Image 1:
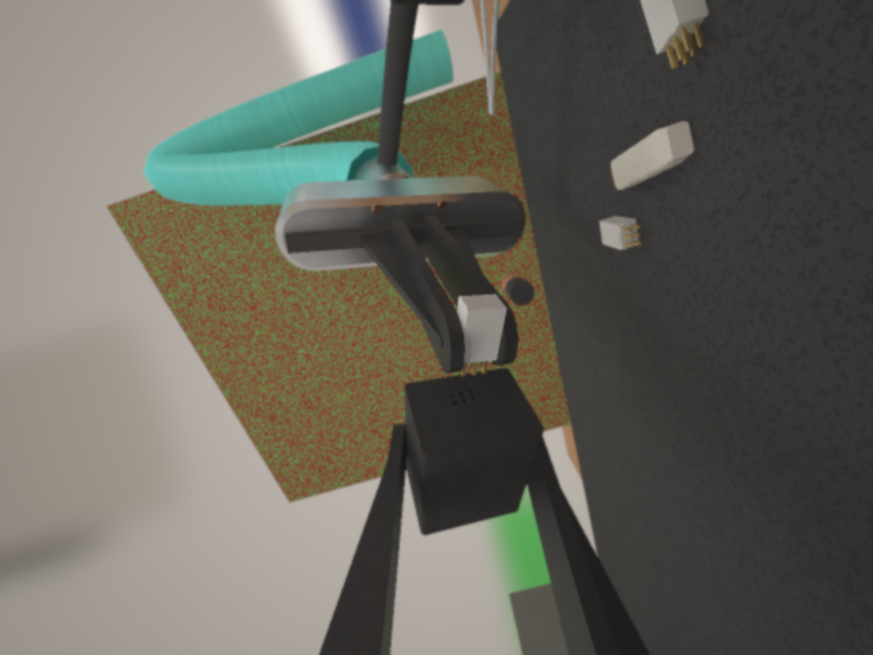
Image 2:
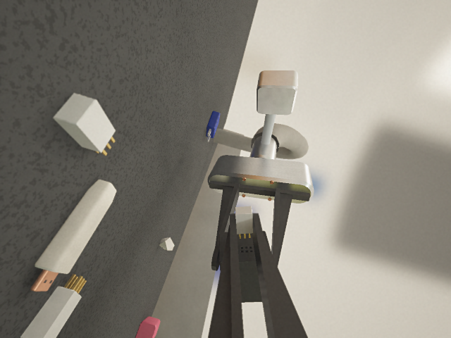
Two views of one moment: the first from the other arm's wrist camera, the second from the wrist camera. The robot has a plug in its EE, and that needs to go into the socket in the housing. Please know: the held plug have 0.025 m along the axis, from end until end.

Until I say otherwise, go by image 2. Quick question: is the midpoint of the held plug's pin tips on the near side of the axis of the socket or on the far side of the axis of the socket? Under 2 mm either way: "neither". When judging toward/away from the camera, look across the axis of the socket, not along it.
neither

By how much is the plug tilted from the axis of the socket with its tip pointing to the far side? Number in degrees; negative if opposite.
3

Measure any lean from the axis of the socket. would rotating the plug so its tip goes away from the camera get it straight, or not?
no
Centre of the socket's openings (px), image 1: [463, 396]
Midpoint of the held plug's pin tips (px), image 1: [471, 370]
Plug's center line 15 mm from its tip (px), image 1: [477, 331]
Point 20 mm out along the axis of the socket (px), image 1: [468, 352]
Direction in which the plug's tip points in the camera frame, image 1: [-0.07, 0.83, 0.55]
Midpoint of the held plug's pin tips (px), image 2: [244, 235]
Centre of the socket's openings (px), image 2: [246, 249]
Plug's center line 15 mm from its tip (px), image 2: [244, 221]
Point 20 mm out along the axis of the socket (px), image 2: [246, 229]
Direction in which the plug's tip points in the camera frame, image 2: [0.08, 0.88, 0.48]
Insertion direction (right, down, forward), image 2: [0.03, 0.90, 0.43]
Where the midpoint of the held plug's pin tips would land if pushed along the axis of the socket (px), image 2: [244, 248]
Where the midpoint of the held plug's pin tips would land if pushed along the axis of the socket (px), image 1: [468, 398]
